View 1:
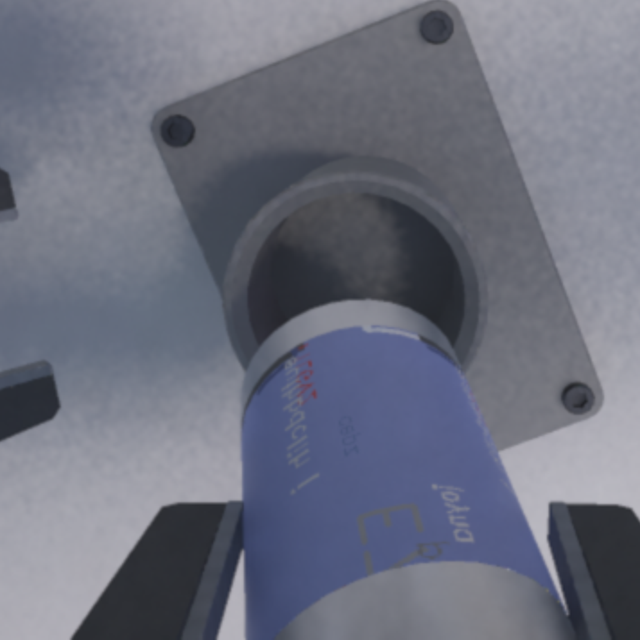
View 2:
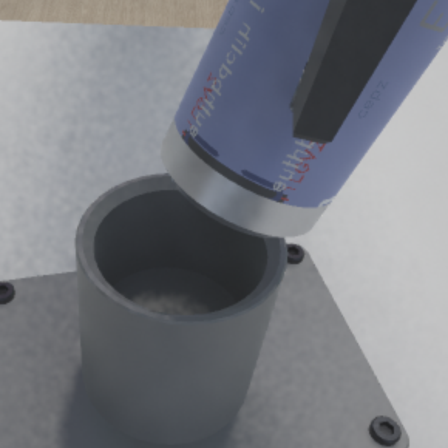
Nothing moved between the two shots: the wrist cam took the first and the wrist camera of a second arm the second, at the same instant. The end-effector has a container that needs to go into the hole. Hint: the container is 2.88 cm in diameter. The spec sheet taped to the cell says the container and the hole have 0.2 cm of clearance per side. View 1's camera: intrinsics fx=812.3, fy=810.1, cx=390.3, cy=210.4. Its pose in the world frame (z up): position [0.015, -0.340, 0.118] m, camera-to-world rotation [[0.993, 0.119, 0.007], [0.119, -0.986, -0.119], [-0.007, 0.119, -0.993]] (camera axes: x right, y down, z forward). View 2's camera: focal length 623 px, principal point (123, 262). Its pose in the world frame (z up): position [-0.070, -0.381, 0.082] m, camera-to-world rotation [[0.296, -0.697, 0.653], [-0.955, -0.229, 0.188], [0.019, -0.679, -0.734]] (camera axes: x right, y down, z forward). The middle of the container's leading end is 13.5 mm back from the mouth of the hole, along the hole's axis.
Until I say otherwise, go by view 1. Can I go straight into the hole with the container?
No. Tilt the container's back end 14 deg left and 16 deg toward the camera, pivoting on its leading end. Shift the container 1.4 mm left and 7.7 mm toward the camera. Then guide it straight in.
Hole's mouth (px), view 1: (355, 303)
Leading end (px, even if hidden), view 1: (350, 384)
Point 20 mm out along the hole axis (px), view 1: (347, 341)
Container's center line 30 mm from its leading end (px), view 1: (390, 568)
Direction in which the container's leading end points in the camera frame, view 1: [-0.18, -0.42, 0.89]
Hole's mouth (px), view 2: (181, 238)
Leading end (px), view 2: (233, 189)
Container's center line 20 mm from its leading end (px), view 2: (295, 84)
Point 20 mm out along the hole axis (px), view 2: (191, 152)
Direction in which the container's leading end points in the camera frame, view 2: [-0.36, 0.72, 0.59]
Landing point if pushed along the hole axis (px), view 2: (222, 244)
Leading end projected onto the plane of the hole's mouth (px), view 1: (355, 355)
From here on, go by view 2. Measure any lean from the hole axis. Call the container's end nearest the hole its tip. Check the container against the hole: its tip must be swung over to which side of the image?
Right
